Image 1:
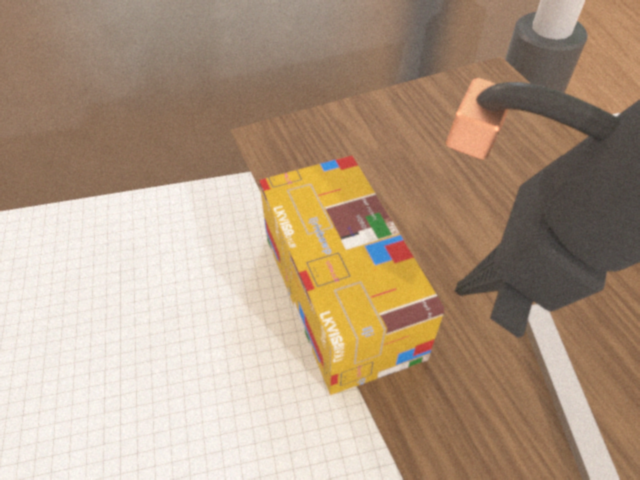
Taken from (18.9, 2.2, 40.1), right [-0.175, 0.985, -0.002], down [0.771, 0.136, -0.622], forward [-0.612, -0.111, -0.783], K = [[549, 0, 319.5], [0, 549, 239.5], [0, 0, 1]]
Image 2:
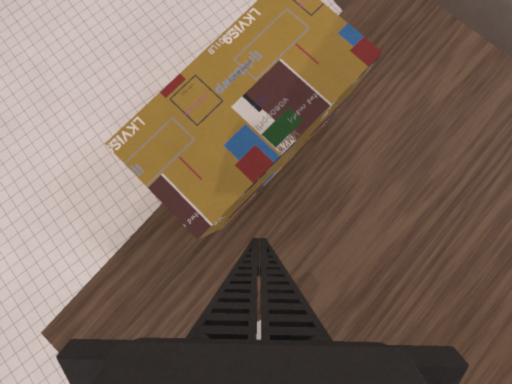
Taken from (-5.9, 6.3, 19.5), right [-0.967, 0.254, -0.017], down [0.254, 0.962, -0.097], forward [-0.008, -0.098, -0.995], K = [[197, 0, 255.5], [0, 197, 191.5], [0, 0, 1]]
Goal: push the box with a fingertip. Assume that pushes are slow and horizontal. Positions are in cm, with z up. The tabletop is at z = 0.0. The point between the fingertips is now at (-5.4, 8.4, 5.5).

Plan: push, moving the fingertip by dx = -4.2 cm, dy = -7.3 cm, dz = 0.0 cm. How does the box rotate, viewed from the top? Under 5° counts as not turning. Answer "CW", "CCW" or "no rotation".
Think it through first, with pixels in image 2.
The push goes from (259, 242) to (288, 128).
In image 2, it goes mostly up.
The center of mass is at (248, 124). Projected to the push's height, it's at (247, 115).
The push's line passes right of the center of mass.
Pushing up, right of the center of mass, turns it counterclockwise.
Answer: CCW
